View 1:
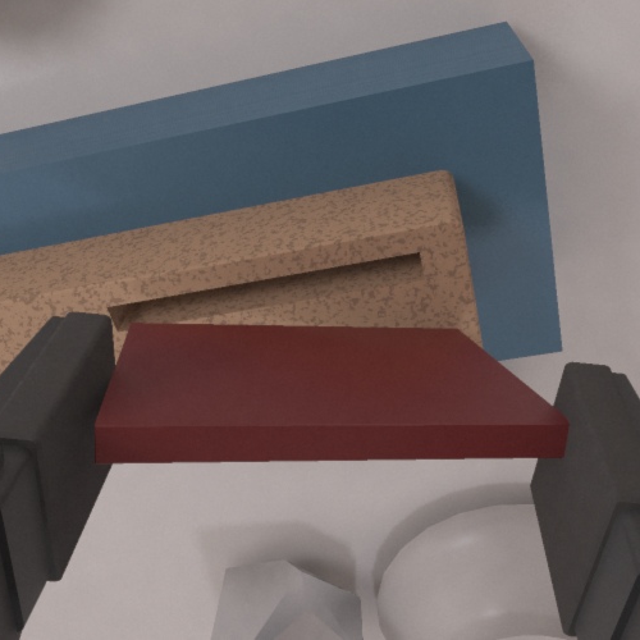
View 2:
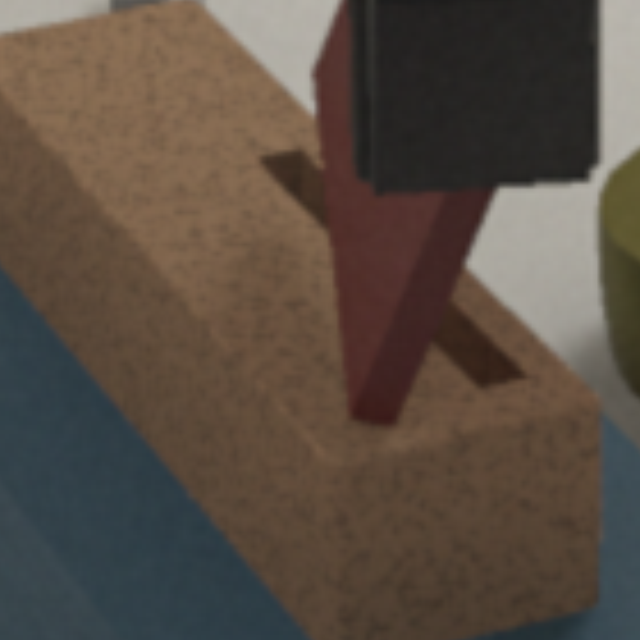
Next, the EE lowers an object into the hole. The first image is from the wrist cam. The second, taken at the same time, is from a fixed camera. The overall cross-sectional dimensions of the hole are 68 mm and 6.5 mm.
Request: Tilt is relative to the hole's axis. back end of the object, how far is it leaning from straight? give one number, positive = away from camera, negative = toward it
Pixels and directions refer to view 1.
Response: -20.0°
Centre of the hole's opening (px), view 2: (386, 263)
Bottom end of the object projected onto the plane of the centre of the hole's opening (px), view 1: (303, 318)
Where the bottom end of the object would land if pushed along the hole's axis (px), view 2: (351, 300)
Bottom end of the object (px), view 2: (350, 244)
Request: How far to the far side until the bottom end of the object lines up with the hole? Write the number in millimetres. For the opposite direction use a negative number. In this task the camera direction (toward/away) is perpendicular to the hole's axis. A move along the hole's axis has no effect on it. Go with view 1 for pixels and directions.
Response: -4
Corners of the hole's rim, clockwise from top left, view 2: (254, 158), (301, 148), (529, 377), (478, 389)
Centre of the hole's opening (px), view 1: (261, 293)
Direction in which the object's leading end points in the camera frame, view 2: [-0.32, 0.77, 0.55]
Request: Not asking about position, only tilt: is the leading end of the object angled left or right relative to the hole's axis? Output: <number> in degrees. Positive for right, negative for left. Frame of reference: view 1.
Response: -8.7
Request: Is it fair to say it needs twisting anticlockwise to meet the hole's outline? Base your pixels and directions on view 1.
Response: Yes
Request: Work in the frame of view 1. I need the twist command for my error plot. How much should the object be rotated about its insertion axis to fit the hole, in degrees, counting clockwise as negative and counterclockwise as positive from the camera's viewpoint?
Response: 17.7°
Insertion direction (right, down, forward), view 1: [0.06, -0.51, 0.86]
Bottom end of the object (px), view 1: (299, 338)
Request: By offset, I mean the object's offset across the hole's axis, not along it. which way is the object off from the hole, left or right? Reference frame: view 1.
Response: right
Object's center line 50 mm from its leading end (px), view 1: (343, 436)
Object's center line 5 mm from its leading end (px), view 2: (363, 212)
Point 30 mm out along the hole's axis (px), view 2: (382, 39)
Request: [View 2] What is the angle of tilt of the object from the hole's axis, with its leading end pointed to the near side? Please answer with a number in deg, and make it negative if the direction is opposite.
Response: -10.2
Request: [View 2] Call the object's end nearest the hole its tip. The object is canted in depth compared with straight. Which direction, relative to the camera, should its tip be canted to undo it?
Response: Toward the camera
